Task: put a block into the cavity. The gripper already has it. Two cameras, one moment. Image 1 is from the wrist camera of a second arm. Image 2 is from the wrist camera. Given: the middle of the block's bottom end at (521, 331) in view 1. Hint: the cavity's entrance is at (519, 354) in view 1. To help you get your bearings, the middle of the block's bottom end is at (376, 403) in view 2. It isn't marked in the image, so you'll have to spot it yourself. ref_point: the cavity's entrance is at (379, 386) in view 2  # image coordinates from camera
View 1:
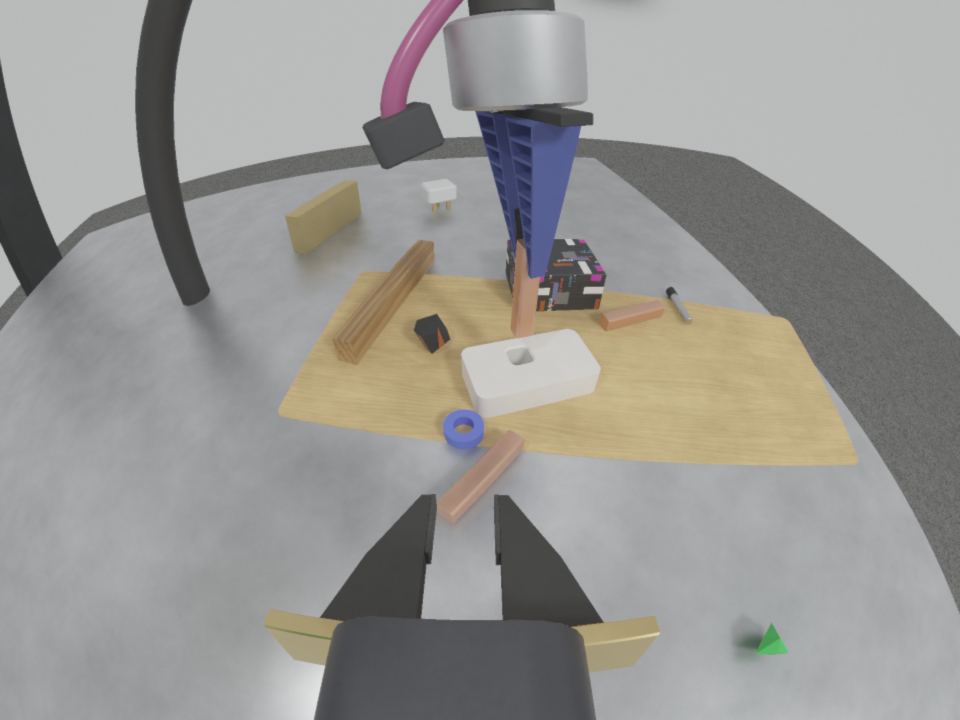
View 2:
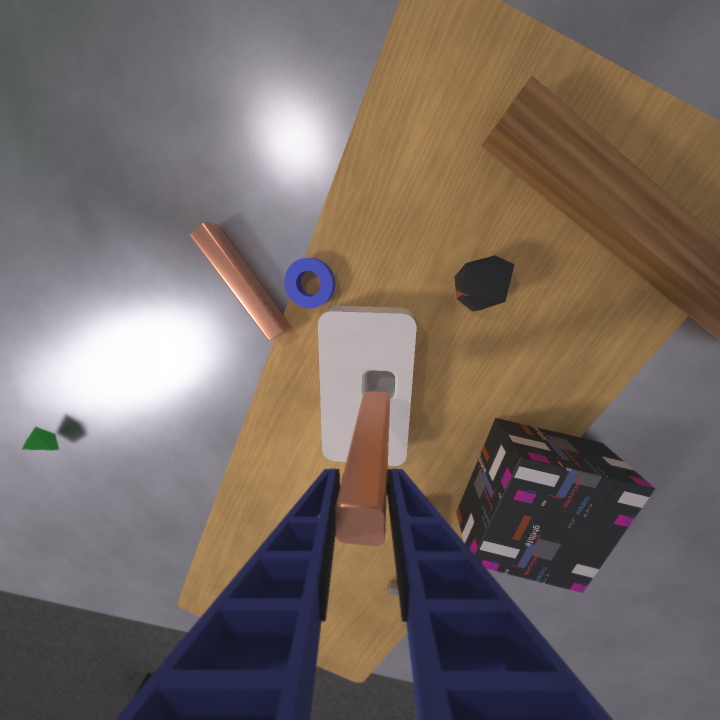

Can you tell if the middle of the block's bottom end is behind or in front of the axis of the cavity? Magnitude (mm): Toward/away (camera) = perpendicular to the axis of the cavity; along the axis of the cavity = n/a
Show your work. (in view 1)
View 1: tip at (521, 331), cavity at (519, 354)
View 2: tip at (376, 403), cavity at (379, 386)
Let g be the gap along the axis, d the offset away from view 1's camera, and s the offset to the right in view 1
s ≈ -0.5 mm
In view 1 it looks 17.5 mm out along the axis: 0.73 g + 0.68 d = 17.5
In view 2 it looks -0.7 mm across the axis (right is positive): 0.94 d - 0.35 s = -0.7
Solving: g = 24.8 mm, d = -0.9 mm
Final answer: 0.9 mm in front
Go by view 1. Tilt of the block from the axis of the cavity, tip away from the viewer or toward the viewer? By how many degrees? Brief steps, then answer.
Tip at (521, 331)
50 mm back along its center line: (527, 275)
If it were straight, that would be at (527, 274)
The difference has a component of 0.2 px toward the viewer
At about 0.78 px/mm, that's 0.2 / 0.78 = 0.3 mm
Its rear end leans asin(0.3 / 50) = 0° that way
Final answer: 0 deg
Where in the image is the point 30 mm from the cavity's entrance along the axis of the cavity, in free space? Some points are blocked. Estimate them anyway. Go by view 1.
(522, 325)
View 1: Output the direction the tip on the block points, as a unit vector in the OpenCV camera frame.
[-0.01, 0.72, 0.70]
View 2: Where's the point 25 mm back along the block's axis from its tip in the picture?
(372, 430)
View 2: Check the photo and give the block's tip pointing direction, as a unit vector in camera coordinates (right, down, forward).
[0.11, -0.32, 0.94]
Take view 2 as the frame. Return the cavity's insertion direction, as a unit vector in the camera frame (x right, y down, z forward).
[0.11, -0.32, 0.94]
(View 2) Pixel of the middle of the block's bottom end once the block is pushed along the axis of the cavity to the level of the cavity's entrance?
(378, 384)
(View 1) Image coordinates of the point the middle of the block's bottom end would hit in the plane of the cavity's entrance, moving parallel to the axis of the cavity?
(519, 355)
